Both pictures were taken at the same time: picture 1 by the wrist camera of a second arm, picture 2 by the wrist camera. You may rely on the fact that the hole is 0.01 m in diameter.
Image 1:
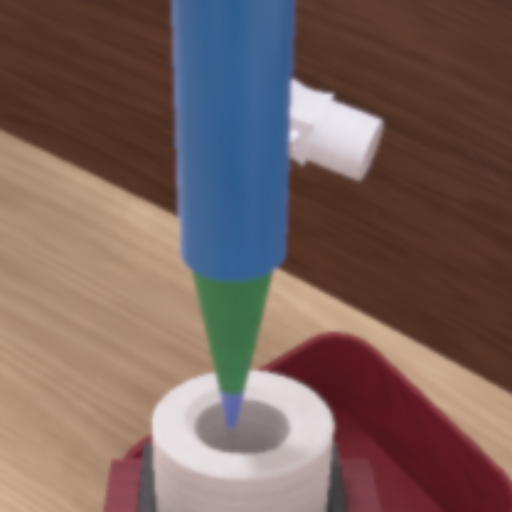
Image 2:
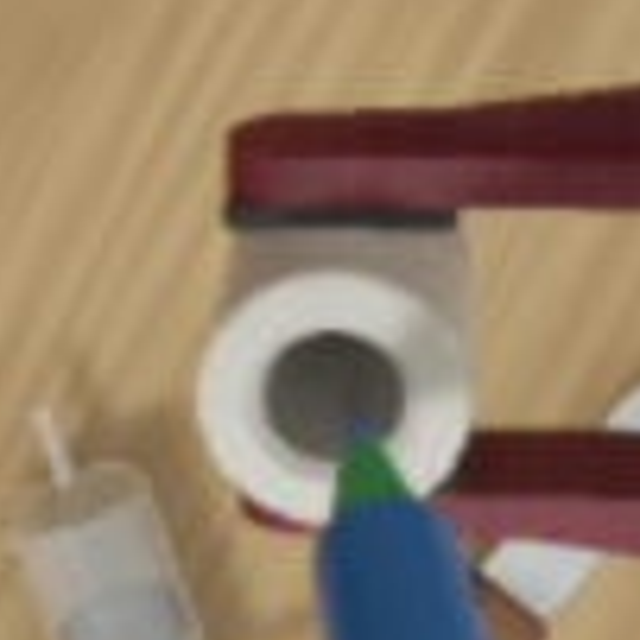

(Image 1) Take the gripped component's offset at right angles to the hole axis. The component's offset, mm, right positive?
-1.1 mm

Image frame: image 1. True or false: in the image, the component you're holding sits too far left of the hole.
True

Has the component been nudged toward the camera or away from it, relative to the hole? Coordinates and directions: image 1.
Toward it

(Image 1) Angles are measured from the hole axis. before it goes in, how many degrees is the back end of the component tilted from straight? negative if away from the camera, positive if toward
+7.5°
